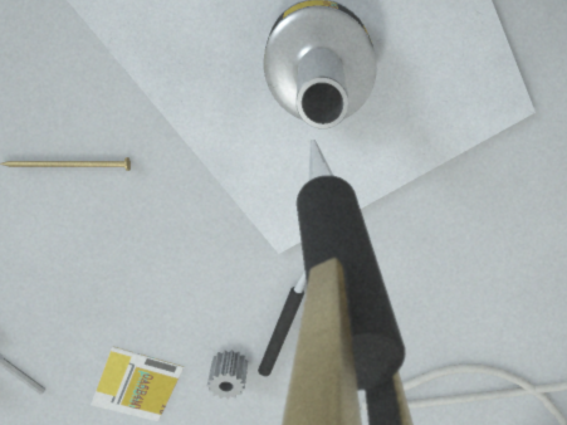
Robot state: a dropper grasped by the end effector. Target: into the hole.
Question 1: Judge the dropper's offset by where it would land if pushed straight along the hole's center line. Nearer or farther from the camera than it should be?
farther
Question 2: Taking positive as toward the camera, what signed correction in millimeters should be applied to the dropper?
+2.3 mm
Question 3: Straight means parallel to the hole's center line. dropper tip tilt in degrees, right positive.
-4.7
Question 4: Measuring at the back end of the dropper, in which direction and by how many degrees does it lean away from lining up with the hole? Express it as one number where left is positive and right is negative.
-4.7°
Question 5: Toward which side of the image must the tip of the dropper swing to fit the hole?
Right
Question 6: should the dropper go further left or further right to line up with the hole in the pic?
further right
